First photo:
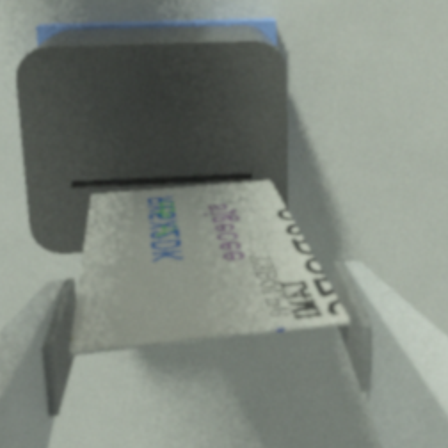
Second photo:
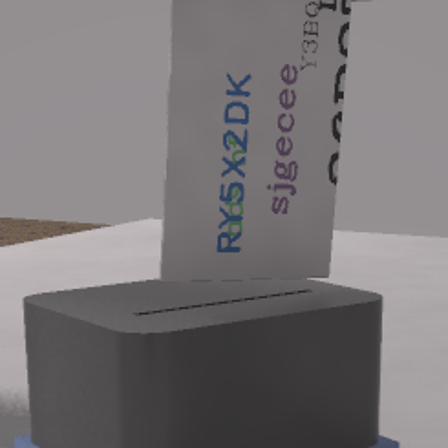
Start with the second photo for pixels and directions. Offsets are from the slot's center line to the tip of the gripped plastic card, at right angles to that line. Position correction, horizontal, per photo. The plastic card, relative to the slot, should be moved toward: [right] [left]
Left

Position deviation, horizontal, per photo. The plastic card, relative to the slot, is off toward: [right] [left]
Right

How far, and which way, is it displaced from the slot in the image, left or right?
5.5 mm right

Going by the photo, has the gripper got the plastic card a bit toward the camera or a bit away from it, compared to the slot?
A bit away from the camera, 2.7 mm.

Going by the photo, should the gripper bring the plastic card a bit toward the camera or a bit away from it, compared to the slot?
A bit toward the camera, 2.7 mm.

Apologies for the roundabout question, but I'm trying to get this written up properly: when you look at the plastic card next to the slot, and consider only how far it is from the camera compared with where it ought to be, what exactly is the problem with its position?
It's too far from the camera

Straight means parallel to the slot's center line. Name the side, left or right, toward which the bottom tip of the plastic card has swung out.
left

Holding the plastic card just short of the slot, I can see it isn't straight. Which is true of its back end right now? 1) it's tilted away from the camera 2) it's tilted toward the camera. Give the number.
1

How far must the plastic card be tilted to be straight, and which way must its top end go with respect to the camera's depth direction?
3 degrees, top end toward the camera

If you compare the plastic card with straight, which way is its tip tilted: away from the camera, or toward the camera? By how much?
Toward the camera, 3 degrees
